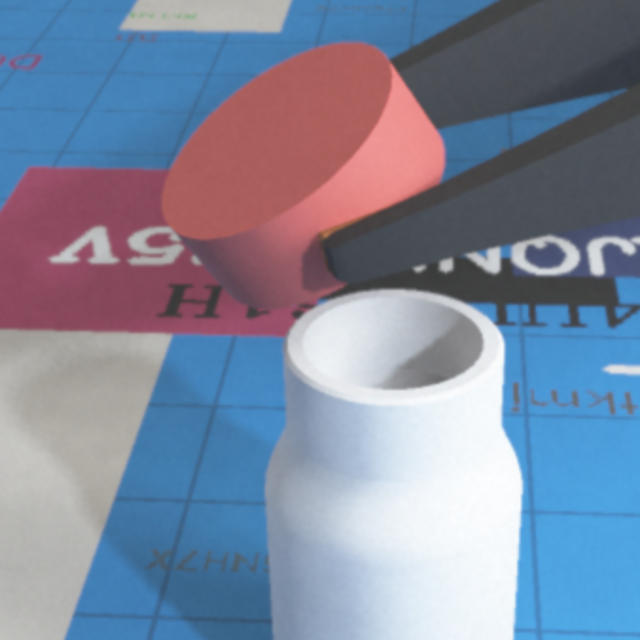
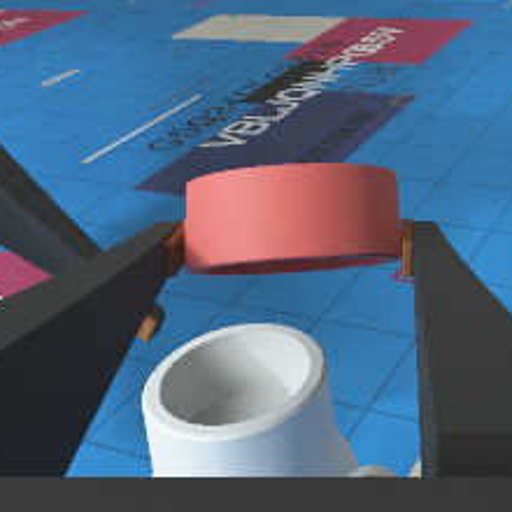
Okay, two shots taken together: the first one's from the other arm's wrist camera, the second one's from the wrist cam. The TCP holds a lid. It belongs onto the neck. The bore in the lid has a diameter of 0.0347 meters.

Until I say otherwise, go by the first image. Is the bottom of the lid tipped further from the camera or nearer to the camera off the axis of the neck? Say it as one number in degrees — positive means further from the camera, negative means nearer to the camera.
12
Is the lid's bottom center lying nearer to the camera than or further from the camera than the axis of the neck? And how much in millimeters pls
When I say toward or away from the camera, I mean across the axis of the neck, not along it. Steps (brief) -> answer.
The first image: bottom at (329, 209), neck at (393, 340)
The second image: bottom at (295, 266), neck at (235, 374)
Let g be the gap along the axis, d the offset away from the first image's camera, and s the offset to the right in the first image
s ≈ -9.3 mm
In the first image it looks 19.6 mm out along the axis: 0.86 g + 0.51 d + 0.01 s = 19.6
In the second image it looks 13.3 mm across the axis (right is positive): 0.82 d - 0.57 s = 13.3
Solving: g = 17.1 mm, d = 9.8 mm
=> Further, 9.8 mm
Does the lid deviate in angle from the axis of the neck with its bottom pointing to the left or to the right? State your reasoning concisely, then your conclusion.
Bottom at (329, 209)
10 mm back along its center line: (293, 162)
If it were straight, that would be at (328, 147)
The difference has a component of 34.8 px to the left
At about 6.86 px/mm, that's 34.8 / 6.86 = 5.1 mm
Its upper end leans asin(5.1 / 10) = 31° that way, so its bottom points to the right
=> Right
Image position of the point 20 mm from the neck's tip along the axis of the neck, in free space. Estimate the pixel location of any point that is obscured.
(393, 220)
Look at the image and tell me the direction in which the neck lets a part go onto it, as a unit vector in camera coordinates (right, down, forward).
[0.00, 0.86, 0.51]
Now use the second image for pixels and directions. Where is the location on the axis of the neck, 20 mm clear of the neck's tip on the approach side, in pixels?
(220, 273)
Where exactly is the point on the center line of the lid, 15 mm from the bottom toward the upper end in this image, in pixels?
(293, 182)
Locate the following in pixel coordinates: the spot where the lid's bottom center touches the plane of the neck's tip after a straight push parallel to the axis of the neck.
(306, 350)
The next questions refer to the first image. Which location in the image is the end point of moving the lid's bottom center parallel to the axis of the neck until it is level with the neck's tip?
(332, 309)
